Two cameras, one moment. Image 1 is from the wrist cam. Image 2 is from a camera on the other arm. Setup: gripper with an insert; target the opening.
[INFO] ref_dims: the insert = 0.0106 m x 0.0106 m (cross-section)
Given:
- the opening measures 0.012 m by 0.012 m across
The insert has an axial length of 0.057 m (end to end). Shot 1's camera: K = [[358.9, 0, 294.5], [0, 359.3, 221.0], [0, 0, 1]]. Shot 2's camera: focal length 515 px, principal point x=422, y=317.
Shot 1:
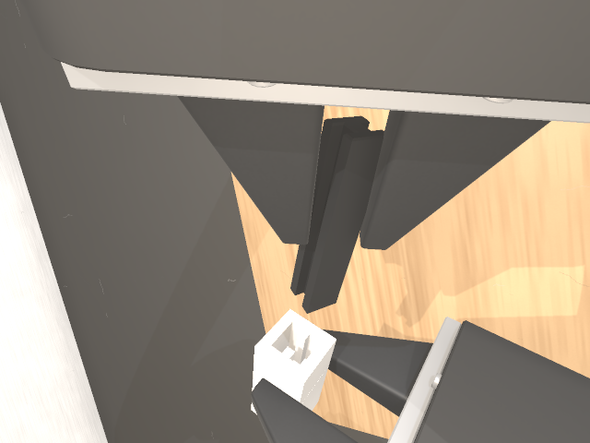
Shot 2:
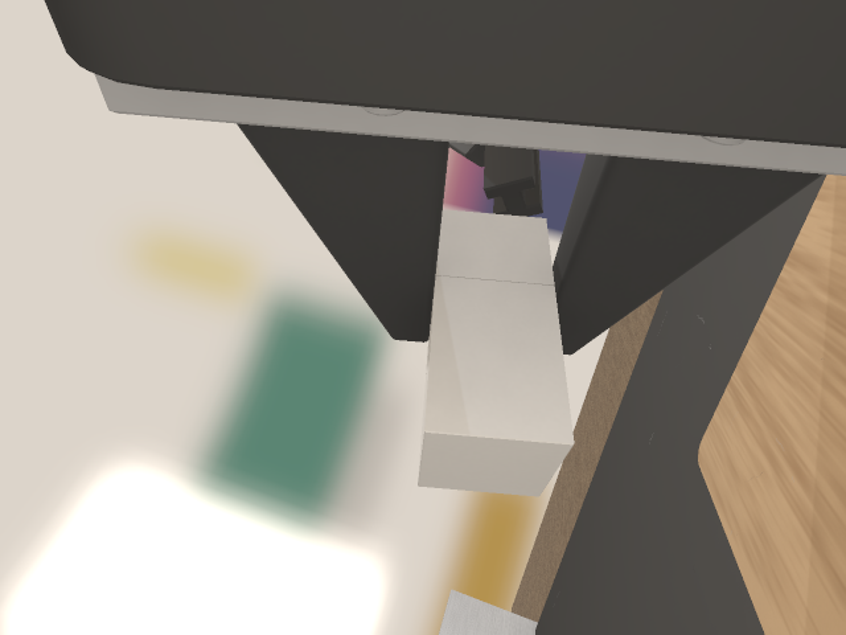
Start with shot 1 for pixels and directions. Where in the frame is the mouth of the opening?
x=296, y=341
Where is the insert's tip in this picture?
x=312, y=296
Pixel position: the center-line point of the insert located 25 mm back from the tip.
x=328, y=236
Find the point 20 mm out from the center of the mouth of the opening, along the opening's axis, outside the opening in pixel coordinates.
x=303, y=302
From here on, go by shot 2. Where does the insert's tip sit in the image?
x=513, y=202
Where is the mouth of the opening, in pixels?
x=485, y=250
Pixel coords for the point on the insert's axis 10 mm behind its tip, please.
x=513, y=173
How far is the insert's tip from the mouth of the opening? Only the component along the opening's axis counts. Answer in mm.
16.5 mm
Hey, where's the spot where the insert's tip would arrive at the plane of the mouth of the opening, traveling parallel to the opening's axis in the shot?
x=517, y=255
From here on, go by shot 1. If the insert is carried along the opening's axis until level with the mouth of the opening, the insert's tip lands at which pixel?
x=306, y=328
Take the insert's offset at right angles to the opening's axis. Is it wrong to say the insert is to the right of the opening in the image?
No
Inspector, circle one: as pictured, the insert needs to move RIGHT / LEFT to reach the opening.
Left
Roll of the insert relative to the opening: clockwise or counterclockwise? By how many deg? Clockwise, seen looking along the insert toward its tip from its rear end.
25 deg clockwise
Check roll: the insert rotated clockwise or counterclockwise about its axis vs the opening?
clockwise
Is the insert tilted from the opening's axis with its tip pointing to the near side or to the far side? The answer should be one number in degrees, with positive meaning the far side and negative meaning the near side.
0
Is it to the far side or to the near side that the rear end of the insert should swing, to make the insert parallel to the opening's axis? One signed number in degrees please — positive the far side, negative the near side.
0
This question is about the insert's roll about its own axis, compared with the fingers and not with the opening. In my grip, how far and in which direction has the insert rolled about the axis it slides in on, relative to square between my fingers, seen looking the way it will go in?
31° counterclockwise
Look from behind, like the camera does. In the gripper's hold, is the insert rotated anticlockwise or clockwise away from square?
It's rotated anticlockwise by 31 degrees.
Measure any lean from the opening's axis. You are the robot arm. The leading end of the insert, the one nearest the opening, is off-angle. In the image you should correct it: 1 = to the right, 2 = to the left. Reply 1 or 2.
1
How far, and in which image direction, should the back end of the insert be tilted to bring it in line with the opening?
2° to the left
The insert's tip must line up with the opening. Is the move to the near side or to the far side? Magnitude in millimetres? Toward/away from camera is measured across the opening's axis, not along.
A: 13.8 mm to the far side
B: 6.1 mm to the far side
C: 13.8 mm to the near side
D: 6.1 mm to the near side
D
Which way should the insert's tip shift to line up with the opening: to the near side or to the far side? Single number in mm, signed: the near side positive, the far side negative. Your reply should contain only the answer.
6.1
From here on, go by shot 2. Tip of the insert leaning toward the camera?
No
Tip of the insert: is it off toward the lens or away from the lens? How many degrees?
Away from the lens, 2°
